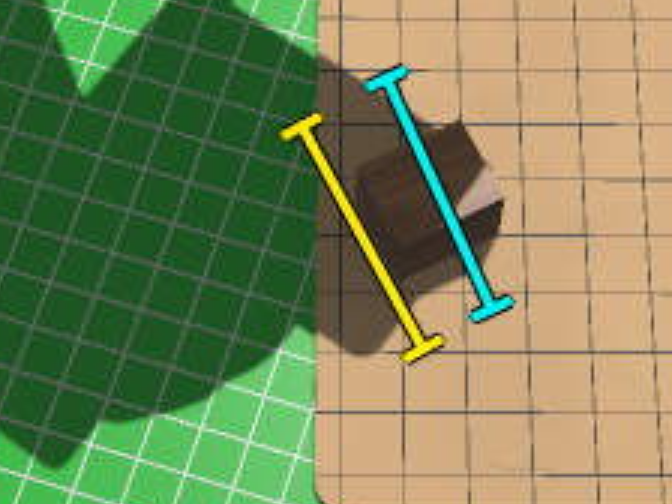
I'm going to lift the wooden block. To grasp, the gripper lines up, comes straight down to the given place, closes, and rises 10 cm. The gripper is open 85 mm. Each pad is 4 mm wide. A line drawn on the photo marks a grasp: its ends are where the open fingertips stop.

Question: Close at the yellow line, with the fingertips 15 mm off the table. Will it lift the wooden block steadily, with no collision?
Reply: No.
